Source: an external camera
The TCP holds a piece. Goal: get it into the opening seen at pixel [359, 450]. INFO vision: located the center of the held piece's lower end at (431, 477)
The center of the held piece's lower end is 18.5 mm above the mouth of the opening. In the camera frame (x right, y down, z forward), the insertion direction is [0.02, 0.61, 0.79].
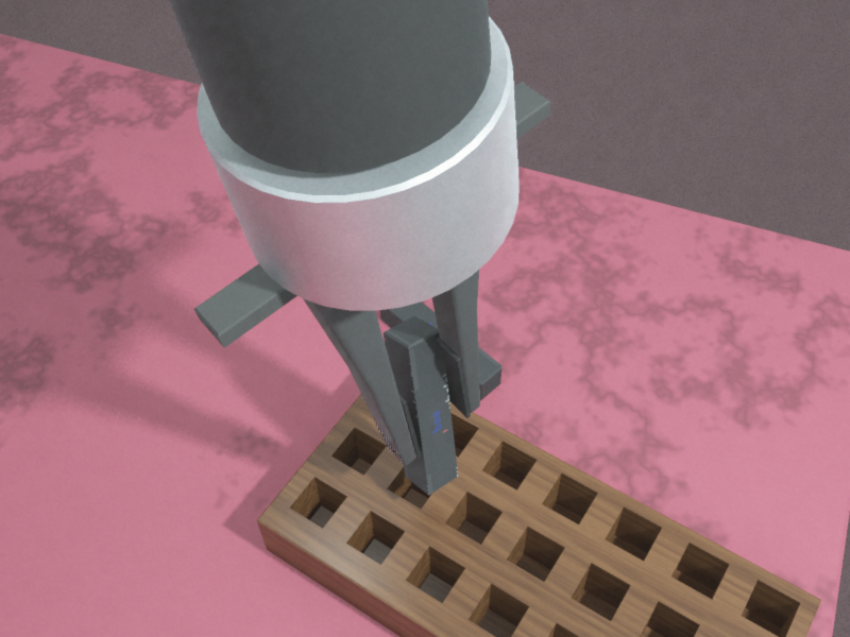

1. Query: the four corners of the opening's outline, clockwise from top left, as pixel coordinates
(354, 427), (387, 445), (363, 475), (331, 456)
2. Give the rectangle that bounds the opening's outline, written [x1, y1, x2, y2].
[331, 427, 387, 475]
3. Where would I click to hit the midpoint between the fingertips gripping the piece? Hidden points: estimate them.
(434, 427)
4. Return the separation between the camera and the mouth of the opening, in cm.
39.7 cm
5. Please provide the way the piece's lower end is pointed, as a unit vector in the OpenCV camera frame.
[0.11, 0.83, 0.54]
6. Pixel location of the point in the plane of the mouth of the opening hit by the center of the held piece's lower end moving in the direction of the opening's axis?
(432, 500)
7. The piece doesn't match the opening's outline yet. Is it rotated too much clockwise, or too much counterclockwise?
It's rotated too much clockwise.
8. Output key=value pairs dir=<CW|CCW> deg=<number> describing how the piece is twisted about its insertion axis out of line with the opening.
dir=CW deg=16
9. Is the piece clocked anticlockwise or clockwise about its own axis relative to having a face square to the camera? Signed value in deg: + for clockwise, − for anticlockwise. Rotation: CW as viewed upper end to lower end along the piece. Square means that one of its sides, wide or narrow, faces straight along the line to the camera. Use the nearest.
-34
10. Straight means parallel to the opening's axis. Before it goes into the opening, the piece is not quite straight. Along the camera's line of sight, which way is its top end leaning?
Away from the camera
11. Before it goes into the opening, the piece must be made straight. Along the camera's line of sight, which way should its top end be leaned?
Toward the camera
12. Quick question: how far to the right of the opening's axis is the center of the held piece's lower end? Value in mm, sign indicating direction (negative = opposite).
27
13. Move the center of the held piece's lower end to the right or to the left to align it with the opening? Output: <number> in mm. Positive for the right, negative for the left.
-27
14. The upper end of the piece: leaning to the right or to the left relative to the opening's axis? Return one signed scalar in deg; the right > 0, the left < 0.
-3
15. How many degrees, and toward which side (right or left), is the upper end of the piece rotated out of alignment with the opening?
3° to the left
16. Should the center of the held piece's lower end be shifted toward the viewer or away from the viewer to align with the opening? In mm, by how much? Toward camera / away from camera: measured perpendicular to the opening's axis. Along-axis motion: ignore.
25 mm away
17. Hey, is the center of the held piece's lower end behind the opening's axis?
no
